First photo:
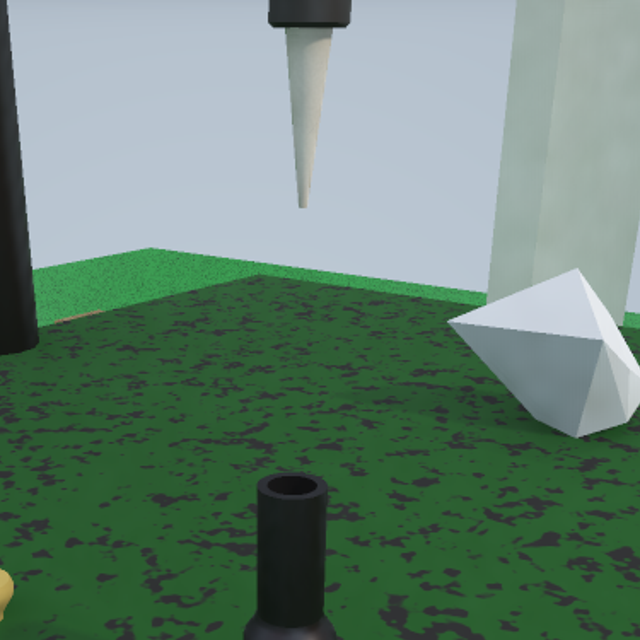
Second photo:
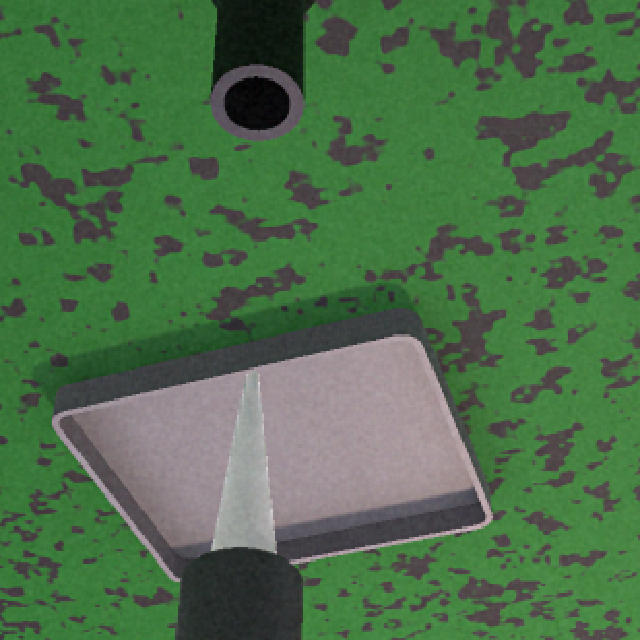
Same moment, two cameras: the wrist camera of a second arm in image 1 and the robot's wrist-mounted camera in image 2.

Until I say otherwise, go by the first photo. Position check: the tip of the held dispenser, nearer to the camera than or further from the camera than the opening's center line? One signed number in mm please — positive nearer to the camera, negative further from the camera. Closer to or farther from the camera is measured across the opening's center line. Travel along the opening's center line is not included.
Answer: +0.1
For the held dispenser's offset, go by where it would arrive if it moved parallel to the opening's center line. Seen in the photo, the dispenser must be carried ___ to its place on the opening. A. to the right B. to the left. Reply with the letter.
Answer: B
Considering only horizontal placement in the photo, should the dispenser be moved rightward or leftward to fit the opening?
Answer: It should be moved leftward.
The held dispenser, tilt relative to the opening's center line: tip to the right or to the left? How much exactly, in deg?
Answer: Left, 1 degree
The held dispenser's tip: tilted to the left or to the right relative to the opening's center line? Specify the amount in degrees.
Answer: Left, 1 degree
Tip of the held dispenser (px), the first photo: (302, 207)
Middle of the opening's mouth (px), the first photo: (292, 485)
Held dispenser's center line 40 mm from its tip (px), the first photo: (309, 16)
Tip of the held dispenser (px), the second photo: (252, 374)
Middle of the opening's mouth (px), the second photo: (257, 104)
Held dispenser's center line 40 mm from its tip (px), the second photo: (241, 588)
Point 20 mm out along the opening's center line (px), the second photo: (254, 168)
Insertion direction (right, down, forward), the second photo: [-0.01, -0.73, 0.68]
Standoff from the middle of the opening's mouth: 71.6 mm
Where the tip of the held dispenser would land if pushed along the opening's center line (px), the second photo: (262, 108)
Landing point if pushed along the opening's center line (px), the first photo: (297, 485)
